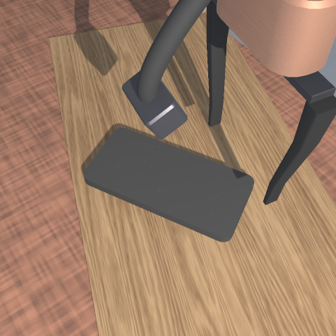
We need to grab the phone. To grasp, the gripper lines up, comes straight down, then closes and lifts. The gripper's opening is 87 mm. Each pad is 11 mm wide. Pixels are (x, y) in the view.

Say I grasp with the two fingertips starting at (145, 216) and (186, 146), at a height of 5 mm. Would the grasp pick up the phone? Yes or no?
Yes
